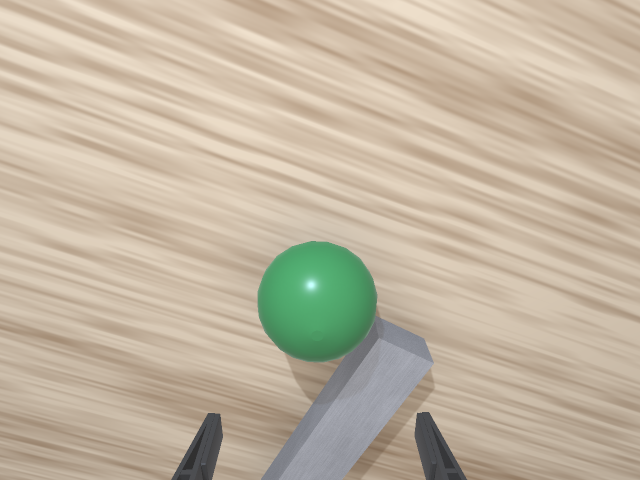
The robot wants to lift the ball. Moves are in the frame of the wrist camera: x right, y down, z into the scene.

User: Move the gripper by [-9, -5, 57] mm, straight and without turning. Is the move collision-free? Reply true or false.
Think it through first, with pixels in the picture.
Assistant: Path of the gripper's tip: [318, 424] to [300, 361]
Height above the table: 90 mm to 35 mm
Nothing is in the way.
Answer: true
